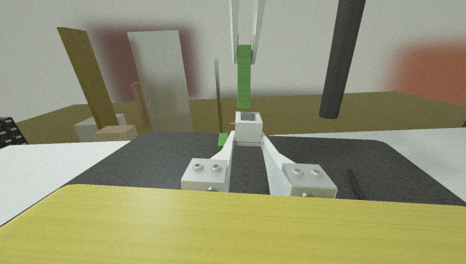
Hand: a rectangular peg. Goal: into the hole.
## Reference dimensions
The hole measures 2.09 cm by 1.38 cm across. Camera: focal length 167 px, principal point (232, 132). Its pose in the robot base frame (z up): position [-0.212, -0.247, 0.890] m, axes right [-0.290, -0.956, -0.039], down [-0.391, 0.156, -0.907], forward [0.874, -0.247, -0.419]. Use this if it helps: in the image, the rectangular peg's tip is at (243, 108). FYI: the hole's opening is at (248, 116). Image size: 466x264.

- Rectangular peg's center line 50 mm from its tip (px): (243, 52)
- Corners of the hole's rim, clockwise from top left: (240, 112), (254, 113), (256, 120), (240, 120)
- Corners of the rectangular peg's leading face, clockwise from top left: (238, 107), (247, 107), (248, 109), (238, 109)
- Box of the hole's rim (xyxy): [240, 112, 256, 120]
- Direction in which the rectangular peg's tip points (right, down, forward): [0.00, 0.97, 0.24]
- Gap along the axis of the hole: 4.4 mm
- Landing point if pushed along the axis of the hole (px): (243, 113)
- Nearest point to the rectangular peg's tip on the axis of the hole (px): (248, 112)
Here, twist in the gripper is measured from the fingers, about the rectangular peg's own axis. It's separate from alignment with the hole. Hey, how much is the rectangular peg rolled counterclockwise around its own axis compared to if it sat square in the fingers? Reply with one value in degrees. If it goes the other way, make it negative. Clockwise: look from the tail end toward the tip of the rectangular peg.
-9
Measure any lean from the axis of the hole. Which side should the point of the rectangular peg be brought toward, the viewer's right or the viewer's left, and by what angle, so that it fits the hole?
The viewer's left, 3°
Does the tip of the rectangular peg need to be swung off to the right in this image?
No.
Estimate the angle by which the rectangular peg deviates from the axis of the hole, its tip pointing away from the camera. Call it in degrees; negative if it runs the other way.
-10
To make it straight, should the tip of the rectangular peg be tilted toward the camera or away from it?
The tip should be tilted 10° away from the camera.
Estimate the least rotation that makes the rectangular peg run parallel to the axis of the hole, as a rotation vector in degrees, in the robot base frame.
[-1, -11, -1]
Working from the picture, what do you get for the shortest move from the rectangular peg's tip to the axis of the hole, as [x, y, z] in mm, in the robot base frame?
[-11.0, -1.1, -0.2]
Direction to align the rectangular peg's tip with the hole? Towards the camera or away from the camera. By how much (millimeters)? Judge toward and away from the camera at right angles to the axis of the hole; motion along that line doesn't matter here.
Unclear from this view: probably between 17.0 mm towards and 5.0 mm towards. I'd look again from closer, or from another side.
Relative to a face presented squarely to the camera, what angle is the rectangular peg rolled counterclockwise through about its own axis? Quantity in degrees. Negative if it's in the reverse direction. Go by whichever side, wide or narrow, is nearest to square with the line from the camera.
4
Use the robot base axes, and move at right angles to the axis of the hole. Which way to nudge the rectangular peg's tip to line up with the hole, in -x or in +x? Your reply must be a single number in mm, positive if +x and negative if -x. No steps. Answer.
-11.0
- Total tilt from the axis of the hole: 11°
